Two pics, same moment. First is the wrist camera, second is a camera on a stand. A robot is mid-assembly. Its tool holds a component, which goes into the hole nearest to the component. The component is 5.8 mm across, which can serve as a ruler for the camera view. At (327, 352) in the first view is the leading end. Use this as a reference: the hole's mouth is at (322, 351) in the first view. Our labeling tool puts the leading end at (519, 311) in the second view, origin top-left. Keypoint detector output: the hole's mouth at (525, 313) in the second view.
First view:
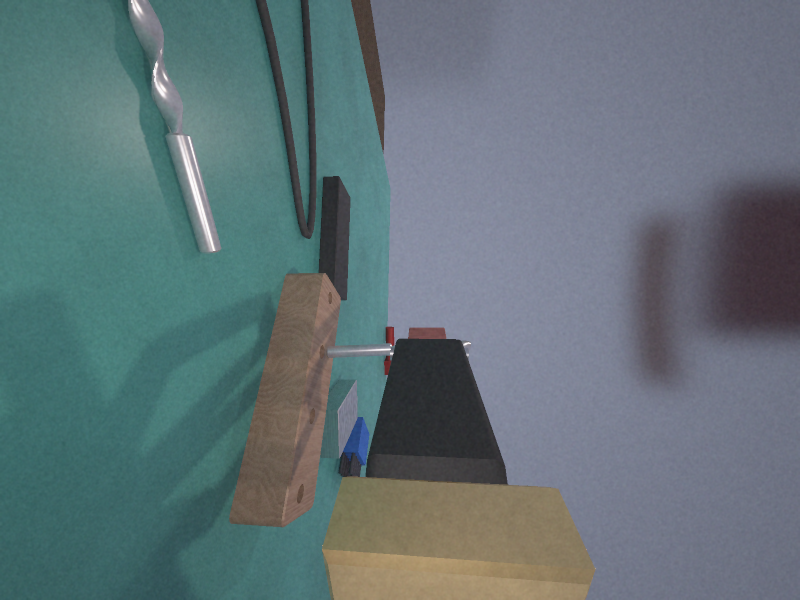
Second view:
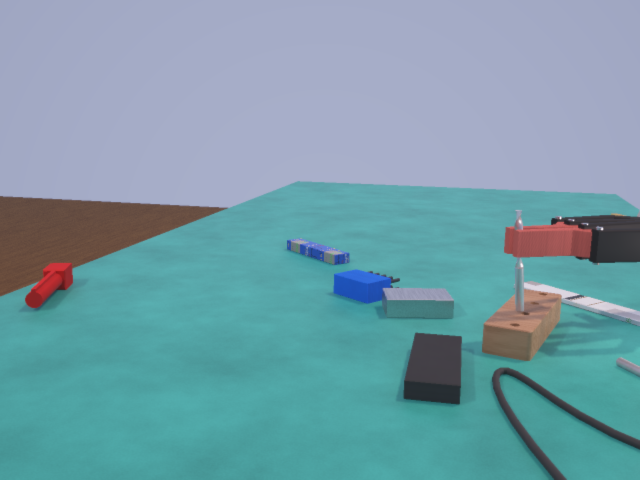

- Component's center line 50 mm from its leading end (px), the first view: (428, 347)
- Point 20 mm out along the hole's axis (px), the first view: (363, 352)
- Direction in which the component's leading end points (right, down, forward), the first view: [-1.00, 0.04, -0.01]
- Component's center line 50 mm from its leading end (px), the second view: (518, 240)
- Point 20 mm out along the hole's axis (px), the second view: (527, 285)
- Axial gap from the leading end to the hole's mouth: 1.4 mm
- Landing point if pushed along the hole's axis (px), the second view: (519, 313)
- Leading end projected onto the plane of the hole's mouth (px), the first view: (324, 352)

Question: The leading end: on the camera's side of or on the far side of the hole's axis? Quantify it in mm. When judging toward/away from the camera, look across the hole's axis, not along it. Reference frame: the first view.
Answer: Far side, 3.7 mm

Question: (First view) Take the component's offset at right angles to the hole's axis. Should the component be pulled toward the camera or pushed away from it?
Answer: pulled

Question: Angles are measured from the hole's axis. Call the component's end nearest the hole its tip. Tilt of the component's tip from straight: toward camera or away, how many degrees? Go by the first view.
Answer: Toward, 5°

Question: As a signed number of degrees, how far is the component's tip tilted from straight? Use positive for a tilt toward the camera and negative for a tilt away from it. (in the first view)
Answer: +5°

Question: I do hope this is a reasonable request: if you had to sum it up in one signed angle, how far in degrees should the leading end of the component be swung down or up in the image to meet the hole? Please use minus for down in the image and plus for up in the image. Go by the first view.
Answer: +3°

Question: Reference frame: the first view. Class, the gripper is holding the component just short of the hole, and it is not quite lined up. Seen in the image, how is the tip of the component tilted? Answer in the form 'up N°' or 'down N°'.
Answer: down 3°

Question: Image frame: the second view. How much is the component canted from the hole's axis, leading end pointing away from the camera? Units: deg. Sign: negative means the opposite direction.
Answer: 4

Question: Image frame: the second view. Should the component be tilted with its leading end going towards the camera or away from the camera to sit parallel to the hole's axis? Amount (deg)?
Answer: Towards, 4°
